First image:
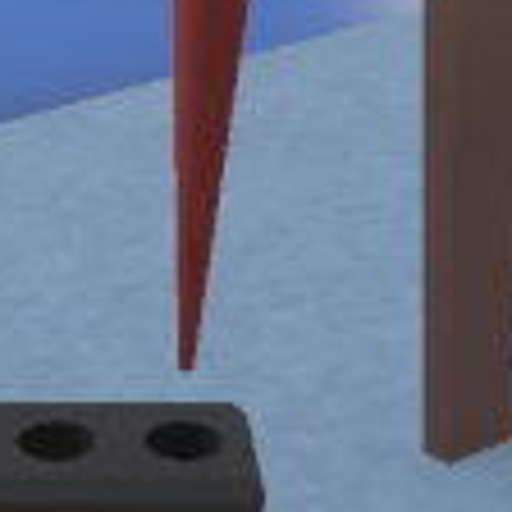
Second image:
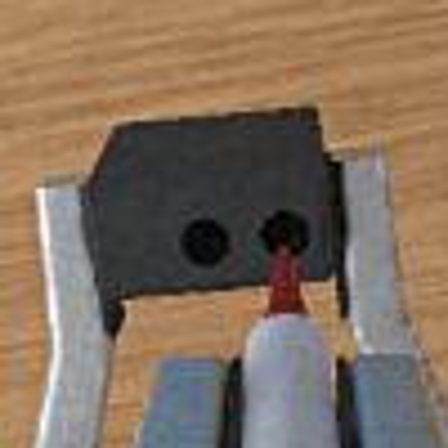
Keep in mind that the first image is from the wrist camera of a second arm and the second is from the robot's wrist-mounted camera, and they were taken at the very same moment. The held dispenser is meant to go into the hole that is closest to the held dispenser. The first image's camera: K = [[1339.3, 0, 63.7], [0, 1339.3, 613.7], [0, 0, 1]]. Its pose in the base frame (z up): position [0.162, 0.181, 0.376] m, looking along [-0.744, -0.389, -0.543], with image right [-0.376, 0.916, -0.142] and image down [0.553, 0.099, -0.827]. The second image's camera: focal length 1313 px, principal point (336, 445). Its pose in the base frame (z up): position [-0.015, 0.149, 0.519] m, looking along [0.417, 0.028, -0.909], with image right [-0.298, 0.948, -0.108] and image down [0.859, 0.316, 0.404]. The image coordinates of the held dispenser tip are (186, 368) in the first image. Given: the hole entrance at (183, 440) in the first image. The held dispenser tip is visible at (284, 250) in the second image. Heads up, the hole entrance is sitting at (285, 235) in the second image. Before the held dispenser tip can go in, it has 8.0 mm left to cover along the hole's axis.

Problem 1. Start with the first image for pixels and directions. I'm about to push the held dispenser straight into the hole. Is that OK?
Yes. It's lined up and straight, so slide it straight in.

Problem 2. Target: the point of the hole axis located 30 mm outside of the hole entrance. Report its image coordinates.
(201, 141)

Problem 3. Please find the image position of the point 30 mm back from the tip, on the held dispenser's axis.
(207, 45)

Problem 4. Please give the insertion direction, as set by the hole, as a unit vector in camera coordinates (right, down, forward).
[0.00, 0.80, 0.60]

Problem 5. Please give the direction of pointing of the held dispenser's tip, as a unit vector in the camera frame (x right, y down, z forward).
[-0.01, 0.80, 0.60]

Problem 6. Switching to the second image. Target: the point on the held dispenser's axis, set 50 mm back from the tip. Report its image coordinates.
(288, 380)

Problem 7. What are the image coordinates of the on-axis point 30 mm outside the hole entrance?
(286, 300)

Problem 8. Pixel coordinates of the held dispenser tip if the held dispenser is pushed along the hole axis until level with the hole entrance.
(284, 234)

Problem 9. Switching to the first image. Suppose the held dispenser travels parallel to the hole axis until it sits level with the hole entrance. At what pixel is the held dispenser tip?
(181, 439)

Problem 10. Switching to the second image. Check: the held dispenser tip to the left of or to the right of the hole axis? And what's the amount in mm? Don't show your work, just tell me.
Left, 0.2 mm
